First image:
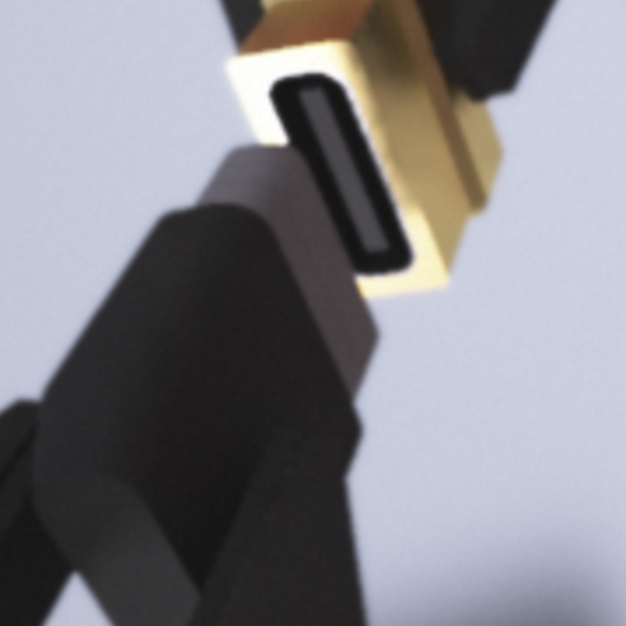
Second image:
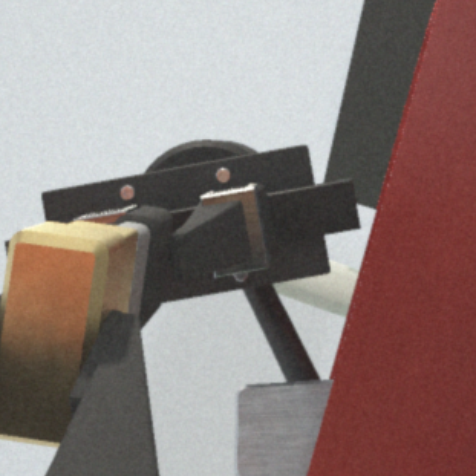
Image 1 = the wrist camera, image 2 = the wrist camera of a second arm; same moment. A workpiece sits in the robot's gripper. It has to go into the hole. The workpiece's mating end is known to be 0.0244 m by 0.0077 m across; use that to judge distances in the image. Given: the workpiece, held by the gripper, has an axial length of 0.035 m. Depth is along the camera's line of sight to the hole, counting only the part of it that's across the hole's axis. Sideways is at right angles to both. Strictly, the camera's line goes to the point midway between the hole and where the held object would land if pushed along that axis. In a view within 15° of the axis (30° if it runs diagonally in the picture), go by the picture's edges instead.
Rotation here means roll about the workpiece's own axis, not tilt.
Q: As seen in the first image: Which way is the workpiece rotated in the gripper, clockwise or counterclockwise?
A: Counterclockwise
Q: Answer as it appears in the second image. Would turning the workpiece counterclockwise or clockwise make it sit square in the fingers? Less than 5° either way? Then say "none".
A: Counterclockwise
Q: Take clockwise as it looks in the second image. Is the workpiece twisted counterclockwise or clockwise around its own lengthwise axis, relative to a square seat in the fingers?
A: Clockwise
